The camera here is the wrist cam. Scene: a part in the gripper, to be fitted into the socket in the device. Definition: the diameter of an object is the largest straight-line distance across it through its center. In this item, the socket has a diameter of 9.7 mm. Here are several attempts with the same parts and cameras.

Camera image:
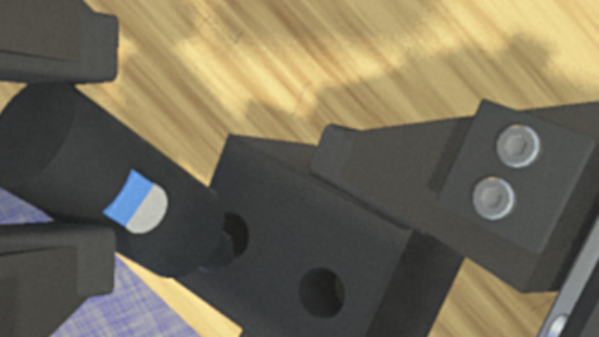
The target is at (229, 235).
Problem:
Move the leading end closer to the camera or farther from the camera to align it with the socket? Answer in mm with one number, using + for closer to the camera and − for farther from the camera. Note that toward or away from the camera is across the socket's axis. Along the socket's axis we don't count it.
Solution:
1.1
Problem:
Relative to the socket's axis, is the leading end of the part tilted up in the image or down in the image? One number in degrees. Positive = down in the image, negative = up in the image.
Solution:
23
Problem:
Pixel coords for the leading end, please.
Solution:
(221, 256)
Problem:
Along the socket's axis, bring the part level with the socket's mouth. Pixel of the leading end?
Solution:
(227, 256)

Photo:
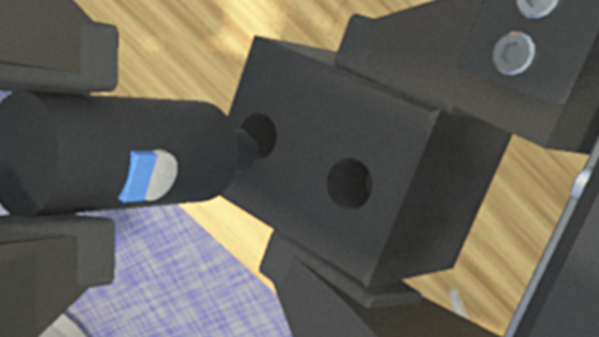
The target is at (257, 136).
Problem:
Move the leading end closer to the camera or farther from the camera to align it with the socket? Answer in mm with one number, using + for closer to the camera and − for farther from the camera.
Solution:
2.1
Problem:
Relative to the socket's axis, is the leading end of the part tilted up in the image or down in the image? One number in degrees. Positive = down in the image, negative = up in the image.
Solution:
-2
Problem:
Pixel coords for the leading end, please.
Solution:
(246, 150)
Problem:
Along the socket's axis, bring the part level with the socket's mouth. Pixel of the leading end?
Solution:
(249, 150)

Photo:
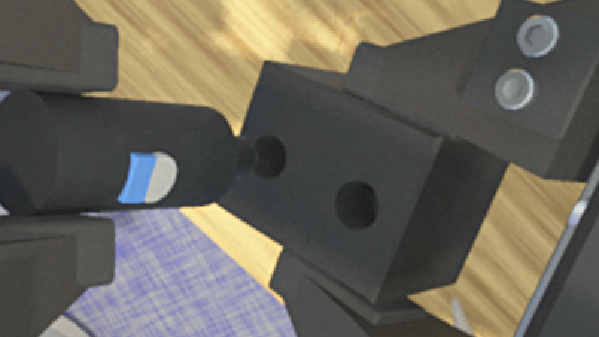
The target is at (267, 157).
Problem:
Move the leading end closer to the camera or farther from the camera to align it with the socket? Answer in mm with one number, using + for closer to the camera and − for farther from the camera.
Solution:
0.0
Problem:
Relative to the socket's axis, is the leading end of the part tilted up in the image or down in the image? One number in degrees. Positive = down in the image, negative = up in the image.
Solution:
0
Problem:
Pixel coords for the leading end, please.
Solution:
(246, 157)
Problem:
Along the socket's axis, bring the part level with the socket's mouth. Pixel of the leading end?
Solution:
(267, 157)

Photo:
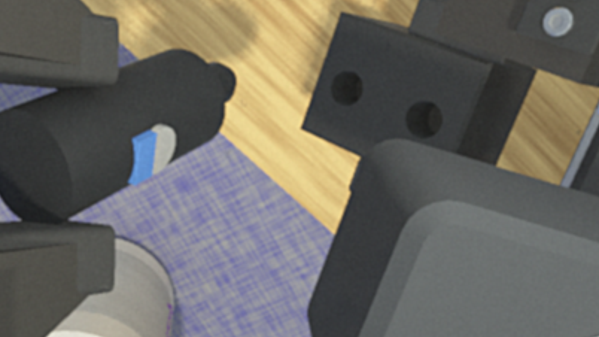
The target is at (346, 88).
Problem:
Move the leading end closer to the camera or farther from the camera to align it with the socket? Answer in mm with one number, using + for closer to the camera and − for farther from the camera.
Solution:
-4.7
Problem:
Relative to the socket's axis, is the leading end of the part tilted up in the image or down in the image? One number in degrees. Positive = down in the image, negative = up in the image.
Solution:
-17
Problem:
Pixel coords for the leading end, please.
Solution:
(225, 79)
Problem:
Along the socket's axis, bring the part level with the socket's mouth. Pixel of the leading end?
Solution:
(362, 88)

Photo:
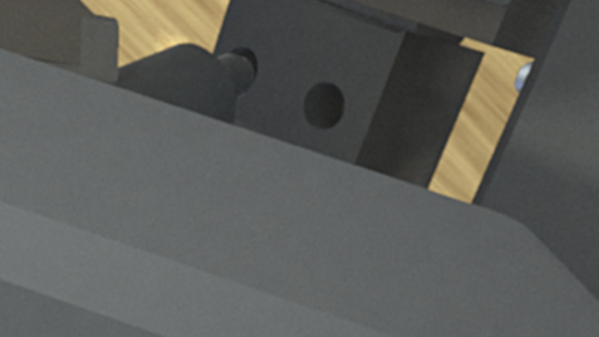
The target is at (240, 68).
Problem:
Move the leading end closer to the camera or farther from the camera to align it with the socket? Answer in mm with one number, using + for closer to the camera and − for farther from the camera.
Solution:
-8.5
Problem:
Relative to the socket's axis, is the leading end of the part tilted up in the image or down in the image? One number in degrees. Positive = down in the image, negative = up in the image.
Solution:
-21
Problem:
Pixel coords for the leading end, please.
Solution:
(242, 70)
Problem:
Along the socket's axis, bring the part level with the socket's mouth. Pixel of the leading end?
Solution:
(270, 75)

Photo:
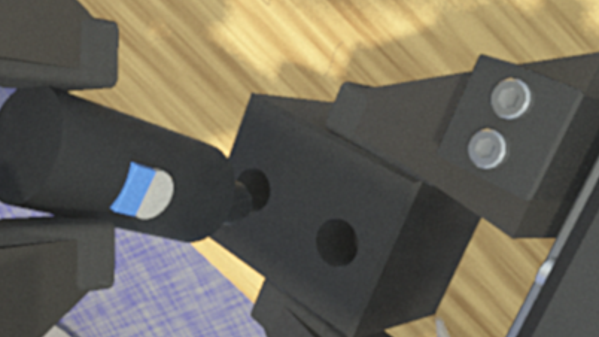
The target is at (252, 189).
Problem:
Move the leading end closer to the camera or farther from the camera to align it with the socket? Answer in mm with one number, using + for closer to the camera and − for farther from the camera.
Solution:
-3.3
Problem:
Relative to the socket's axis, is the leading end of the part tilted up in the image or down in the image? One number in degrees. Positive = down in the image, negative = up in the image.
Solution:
12
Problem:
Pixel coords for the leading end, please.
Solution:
(241, 205)
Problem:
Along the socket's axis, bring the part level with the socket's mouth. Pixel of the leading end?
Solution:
(265, 204)

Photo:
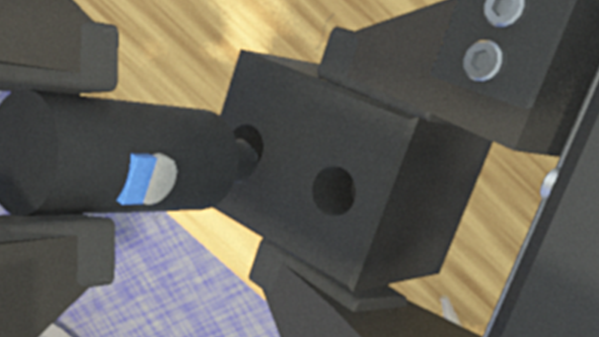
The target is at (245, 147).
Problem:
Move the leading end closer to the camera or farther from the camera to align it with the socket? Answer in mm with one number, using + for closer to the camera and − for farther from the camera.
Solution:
-2.5
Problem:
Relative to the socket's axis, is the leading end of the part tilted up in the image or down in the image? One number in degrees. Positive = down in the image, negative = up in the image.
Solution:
1
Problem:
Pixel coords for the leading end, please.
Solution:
(246, 161)
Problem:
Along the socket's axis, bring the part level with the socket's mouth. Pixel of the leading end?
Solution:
(253, 161)

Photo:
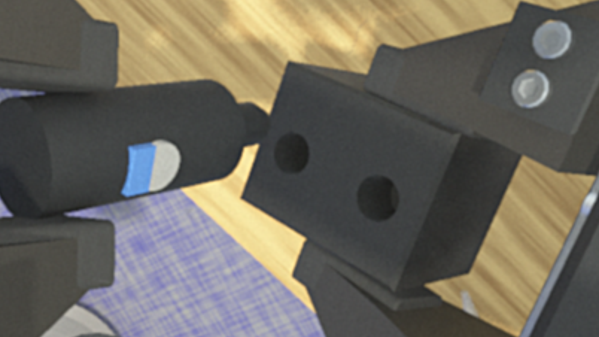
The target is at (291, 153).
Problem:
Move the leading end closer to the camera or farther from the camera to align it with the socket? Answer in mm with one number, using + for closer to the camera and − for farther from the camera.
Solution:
-5.0
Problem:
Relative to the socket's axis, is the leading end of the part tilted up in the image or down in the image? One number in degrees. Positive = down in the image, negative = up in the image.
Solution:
-9
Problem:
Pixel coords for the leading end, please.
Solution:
(260, 122)
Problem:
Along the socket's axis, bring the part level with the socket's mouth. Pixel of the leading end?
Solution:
(311, 125)
